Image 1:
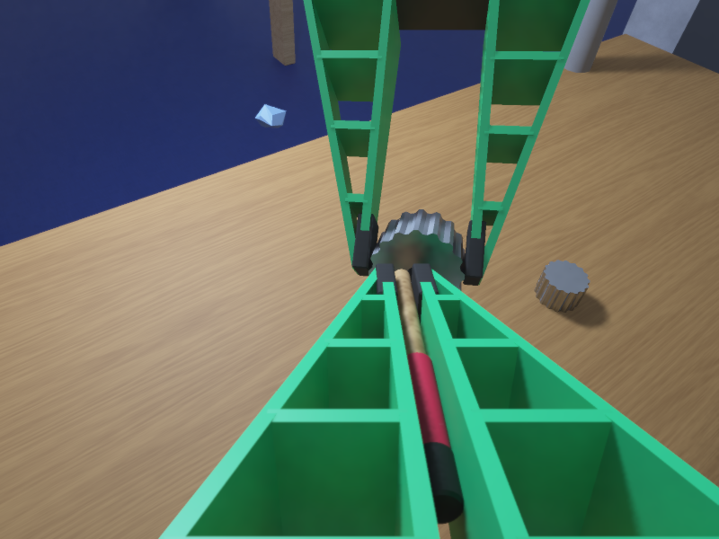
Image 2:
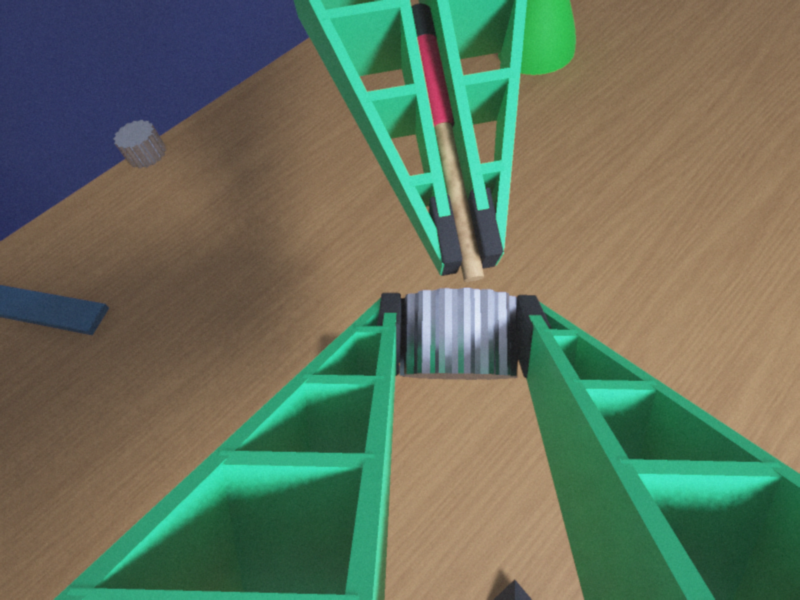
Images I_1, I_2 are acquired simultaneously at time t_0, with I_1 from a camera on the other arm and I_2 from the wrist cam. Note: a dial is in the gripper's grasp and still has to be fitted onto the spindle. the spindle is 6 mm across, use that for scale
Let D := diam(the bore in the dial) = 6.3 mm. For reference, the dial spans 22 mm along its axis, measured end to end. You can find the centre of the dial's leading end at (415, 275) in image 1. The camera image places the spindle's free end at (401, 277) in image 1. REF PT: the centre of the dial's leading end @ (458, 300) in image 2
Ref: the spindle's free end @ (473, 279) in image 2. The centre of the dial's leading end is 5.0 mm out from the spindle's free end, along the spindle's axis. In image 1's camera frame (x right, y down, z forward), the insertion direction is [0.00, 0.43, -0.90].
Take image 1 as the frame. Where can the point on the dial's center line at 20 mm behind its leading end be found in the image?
(420, 252)
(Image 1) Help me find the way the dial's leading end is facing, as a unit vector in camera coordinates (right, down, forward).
[-0.19, 0.42, -0.89]
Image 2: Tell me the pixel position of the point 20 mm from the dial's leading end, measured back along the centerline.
(458, 369)
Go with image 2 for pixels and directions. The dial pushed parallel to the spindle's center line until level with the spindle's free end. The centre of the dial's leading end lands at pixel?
(454, 283)
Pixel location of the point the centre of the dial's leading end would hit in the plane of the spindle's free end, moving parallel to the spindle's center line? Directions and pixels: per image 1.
(417, 281)
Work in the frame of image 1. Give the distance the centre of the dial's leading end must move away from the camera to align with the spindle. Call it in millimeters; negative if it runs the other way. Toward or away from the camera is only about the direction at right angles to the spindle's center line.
-2.8
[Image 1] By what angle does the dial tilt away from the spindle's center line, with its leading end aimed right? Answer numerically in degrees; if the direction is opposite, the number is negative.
-11
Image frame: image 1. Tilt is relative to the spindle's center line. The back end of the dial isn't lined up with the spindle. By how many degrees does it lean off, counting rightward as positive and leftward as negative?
+11°
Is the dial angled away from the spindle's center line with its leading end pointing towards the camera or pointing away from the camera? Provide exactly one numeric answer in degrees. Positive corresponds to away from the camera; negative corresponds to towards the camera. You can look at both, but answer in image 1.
-3
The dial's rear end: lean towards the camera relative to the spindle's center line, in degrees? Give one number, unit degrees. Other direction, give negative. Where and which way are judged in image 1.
-3
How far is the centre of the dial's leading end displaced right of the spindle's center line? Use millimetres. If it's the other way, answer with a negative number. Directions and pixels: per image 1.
5.0
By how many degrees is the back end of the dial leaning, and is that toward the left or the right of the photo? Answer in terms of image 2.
11°, toward the left.
